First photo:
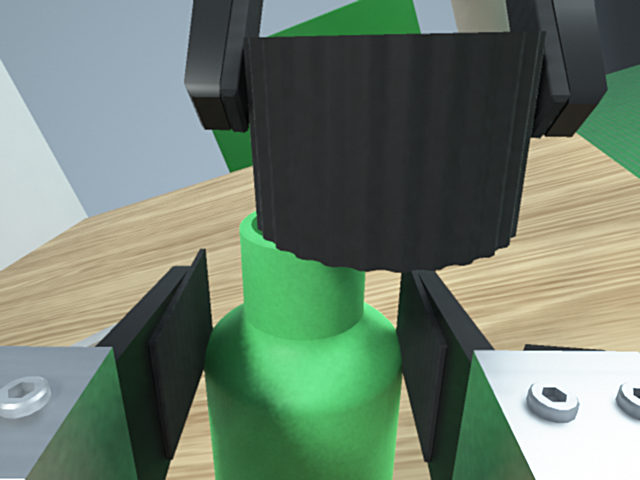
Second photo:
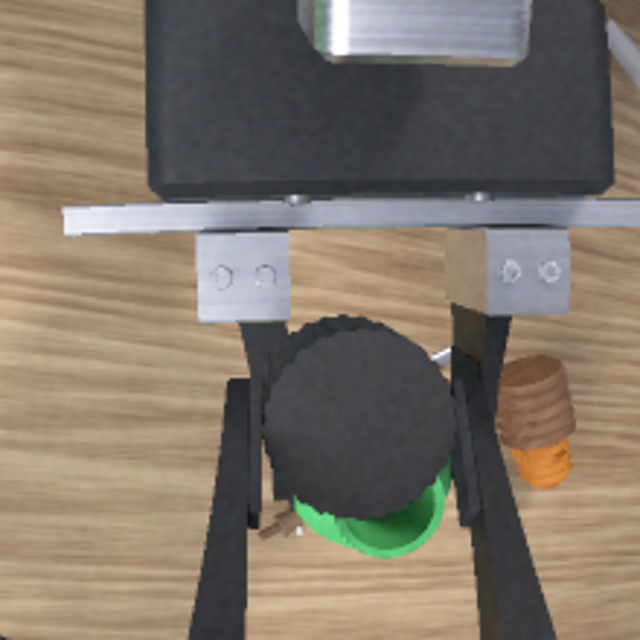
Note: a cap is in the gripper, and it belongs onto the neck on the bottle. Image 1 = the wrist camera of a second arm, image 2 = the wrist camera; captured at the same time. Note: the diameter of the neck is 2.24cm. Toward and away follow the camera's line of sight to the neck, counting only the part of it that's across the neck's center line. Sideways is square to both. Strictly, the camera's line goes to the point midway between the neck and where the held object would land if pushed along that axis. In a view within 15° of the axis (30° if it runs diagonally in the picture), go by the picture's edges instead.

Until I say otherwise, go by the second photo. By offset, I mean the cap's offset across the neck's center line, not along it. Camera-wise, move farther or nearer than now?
Farther

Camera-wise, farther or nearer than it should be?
Nearer

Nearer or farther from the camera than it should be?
nearer
